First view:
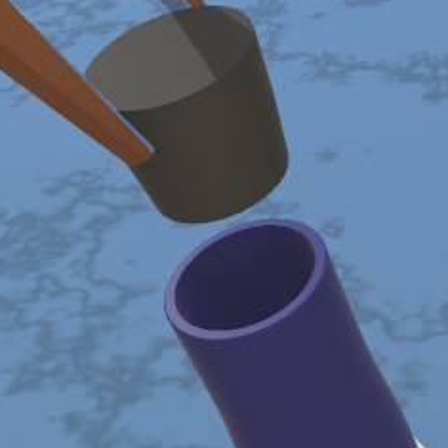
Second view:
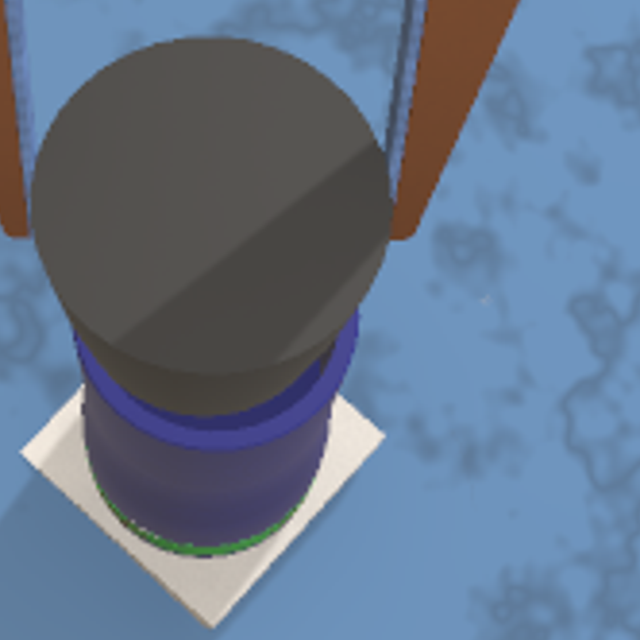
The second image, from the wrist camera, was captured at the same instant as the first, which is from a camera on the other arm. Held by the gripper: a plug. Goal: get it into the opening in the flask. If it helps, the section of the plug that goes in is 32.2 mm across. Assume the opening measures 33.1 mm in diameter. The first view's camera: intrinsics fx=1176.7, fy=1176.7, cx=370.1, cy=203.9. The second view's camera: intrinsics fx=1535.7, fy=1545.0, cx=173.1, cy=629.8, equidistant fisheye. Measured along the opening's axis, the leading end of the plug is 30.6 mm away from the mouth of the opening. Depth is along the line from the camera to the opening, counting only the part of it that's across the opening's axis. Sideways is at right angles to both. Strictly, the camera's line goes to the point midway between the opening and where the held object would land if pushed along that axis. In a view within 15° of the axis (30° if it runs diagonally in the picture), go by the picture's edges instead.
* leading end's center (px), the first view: (221, 176)
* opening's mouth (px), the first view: (244, 275)
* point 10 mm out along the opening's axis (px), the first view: (228, 243)
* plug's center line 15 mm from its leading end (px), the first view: (194, 117)
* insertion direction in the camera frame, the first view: [0.27, 0.74, 0.61]
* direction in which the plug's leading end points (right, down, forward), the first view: [0.26, 0.75, 0.61]
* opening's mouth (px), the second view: (215, 309)
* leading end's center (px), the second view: (203, 291)
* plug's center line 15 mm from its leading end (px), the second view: (207, 247)
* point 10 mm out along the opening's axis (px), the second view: (217, 286)
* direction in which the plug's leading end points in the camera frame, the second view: [-0.01, 0.08, 1.00]
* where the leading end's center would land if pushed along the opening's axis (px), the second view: (199, 362)
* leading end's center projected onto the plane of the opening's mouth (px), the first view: (270, 282)

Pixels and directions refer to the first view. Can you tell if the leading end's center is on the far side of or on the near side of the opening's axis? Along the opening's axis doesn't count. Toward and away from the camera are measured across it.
near side

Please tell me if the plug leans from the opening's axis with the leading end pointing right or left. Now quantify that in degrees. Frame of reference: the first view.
1° left
